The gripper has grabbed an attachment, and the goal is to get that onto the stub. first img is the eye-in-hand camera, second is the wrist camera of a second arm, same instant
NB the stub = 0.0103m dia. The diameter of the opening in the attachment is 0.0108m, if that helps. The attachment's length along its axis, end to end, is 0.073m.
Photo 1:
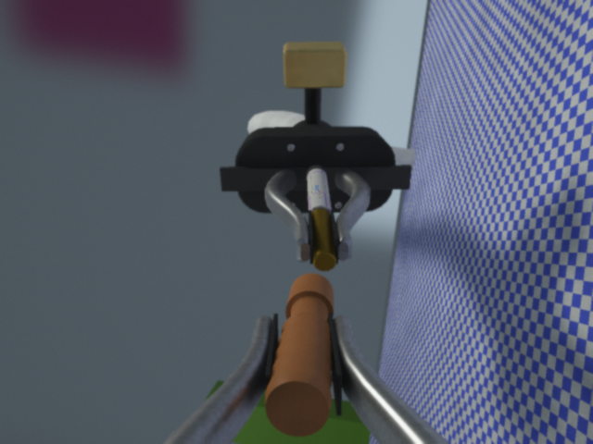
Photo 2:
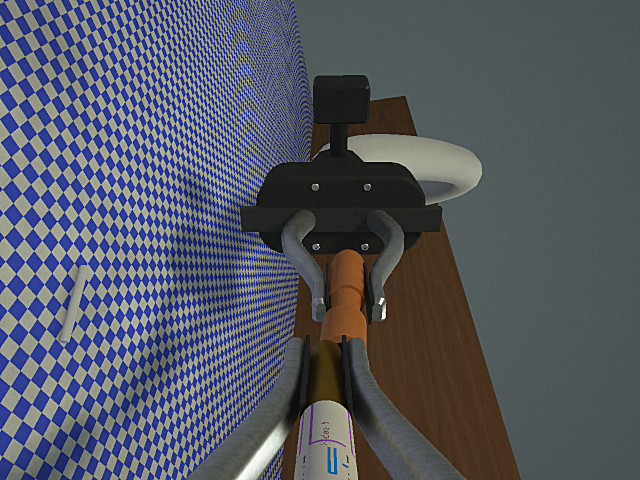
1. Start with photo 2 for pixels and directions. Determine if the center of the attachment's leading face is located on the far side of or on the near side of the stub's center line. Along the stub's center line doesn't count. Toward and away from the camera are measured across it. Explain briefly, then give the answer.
Photo 2: leading end at [342, 354], stub at [326, 353]
Photo 1: leading end at [312, 293], stub at [324, 263]
Let g be the gap along the axis, d the offset away from photo 2's camera, and s the offset to the right in photo 2
s ≈ 5.8 mm
In photo 2 it looks -0.3 mm out along the axis: 0.38 g - 0.92 d + 0.05 s = -0.3
In photo 1 it looks 12.0 mm out along the axis: 0.59 g + 0.8 d - 0.12 s = 12.0
Solving: g = 13.2 mm, d = 6.1 mm
=> Far side
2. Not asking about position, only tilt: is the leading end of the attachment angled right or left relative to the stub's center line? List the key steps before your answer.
Leading end at [342, 354]
50 mm back along its center line: [346, 285]
If it were straight, that would be at [338, 313]
The difference has a component of 9.5 px right
At about 2.08 px/mm, that's 9.5 / 2.08 = 4.6 mm
Its tail end leans asin(4.6 / 50) = 5° that way, so its leading end points left
=> Left
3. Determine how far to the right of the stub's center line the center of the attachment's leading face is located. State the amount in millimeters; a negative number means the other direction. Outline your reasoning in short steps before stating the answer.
Leading end at [342, 354], stub at [326, 353]
Gap along the axis ≈ 13.3 mm
Pushed straight on, it lands at [343, 369]
Its miss has a component of 17.0 px right
Scale that way ≈ 2.95 px/mm
Offset = 17.0 / 2.95 = 5.8 mm
=> 5.8
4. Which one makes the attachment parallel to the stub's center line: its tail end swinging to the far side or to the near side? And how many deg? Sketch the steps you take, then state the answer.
Leading end at [342, 354]
50 mm back along its center line: [346, 285]
If it were straight, that would be at [338, 313]
The difference has a component of 29.3 px to the near side
At about 2.02 px/mm, that's 29.3 / 2.02 = 14.5 mm
Its tail end leans asin(14.5 / 50) = 17° that way, so its leading end points to the far side
=> Far side, 17 deg
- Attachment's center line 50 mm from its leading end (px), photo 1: [303, 358]
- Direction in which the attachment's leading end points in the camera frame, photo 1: [0.07, -0.22, 0.97]
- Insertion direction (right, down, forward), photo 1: [-0.01, -0.50, 0.87]
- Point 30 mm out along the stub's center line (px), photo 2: [326, 324]
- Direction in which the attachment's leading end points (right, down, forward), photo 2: [-0.08, 0.42, -0.90]
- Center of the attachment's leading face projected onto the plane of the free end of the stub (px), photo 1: [311, 273]
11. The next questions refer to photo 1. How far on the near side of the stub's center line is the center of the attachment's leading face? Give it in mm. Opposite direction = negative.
-5.4
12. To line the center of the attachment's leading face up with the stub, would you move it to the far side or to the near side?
Near side
